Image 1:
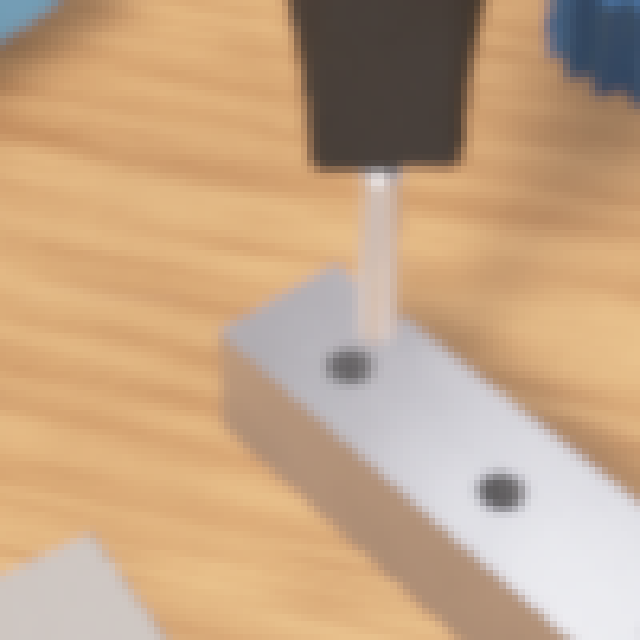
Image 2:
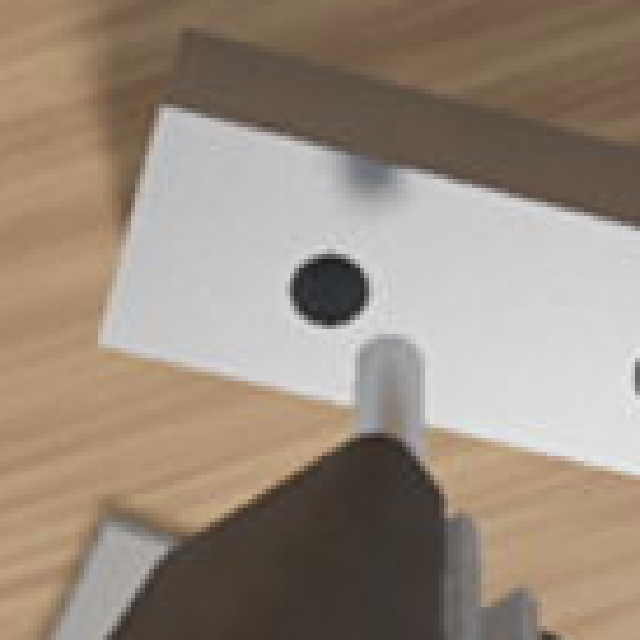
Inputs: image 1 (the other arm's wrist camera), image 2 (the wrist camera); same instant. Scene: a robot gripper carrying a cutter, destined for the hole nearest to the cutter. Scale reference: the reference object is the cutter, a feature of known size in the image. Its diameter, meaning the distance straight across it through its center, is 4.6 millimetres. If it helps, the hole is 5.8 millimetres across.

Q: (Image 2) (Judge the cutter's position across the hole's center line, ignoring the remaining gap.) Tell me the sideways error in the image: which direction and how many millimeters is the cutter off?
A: Right, 4 mm

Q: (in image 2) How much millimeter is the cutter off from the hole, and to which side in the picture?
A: 4 mm to the right

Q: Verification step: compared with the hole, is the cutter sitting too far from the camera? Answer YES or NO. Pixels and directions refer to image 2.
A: YES

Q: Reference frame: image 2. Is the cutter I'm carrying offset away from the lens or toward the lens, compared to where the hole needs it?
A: It's offset away from the lens.
